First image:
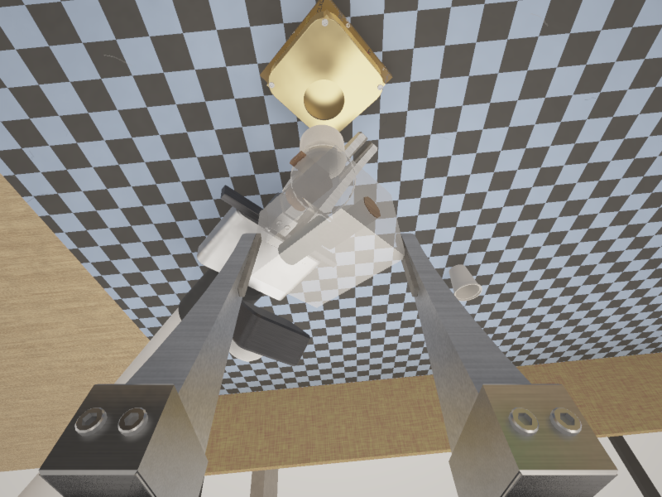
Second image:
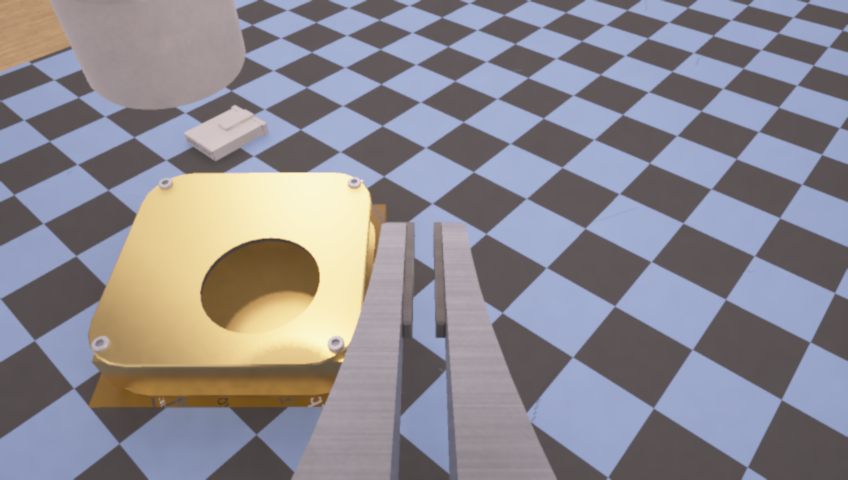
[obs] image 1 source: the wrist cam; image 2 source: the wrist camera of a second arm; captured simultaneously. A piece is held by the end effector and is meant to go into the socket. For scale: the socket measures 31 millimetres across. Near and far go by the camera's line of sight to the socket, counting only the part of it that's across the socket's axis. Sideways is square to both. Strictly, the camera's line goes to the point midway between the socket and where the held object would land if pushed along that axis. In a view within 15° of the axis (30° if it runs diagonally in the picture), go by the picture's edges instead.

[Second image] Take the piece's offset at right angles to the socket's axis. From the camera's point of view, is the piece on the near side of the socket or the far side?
The far side.
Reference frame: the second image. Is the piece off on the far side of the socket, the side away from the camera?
Yes
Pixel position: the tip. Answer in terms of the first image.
(321, 144)
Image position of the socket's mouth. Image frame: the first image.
(324, 100)
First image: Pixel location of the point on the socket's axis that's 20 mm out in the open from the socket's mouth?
(323, 113)
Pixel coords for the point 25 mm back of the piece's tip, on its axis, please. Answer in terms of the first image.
(322, 167)
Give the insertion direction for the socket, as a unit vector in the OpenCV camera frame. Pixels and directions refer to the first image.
[0.00, -0.74, 0.67]
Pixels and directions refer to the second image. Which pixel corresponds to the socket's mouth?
(260, 282)
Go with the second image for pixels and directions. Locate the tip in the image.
(170, 66)
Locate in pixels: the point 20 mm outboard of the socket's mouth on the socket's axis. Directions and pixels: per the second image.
(242, 232)
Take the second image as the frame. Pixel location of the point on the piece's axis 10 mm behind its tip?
(152, 13)
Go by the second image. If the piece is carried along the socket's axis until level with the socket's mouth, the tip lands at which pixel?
(252, 279)
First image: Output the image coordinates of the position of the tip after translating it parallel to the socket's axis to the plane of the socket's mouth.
(323, 97)
